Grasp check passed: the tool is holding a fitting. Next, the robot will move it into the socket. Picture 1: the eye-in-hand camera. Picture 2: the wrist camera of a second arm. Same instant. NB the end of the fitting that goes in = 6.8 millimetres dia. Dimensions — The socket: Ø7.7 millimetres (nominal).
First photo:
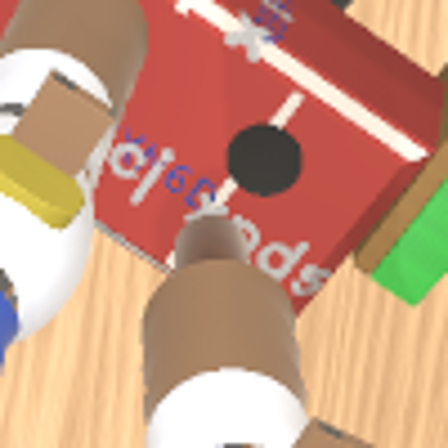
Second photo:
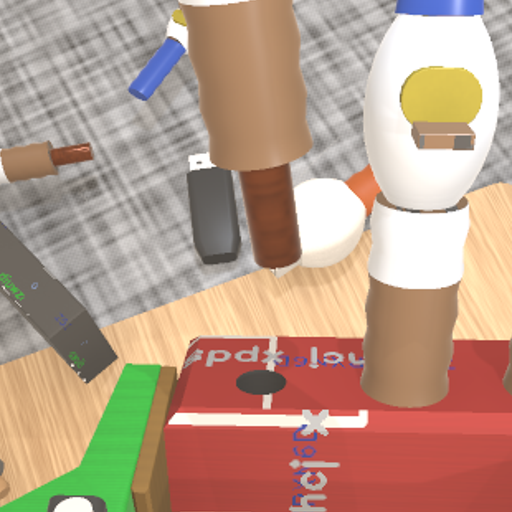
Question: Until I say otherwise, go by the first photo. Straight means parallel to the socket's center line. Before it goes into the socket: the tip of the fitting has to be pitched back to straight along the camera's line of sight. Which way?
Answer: Toward the lens
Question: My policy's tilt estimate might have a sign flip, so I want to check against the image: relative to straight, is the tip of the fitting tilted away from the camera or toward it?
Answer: The tip is tilted away from the camera.
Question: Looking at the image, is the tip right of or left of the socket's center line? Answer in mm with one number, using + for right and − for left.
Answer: -2.6
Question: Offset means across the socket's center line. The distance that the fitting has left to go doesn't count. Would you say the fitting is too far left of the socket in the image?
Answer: Yes
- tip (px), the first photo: (210, 247)
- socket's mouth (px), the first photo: (264, 160)
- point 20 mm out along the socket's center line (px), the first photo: (237, 260)
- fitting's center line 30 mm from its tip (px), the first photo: (226, 419)
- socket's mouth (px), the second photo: (261, 382)
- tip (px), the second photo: (278, 257)
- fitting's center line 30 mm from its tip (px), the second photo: (240, 23)
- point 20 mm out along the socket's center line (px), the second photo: (259, 255)
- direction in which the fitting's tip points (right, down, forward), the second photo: [0.13, 0.78, 0.61]
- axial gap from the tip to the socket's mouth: 19.6 mm
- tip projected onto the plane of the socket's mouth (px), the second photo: (278, 380)
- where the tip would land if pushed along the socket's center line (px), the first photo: (239, 150)
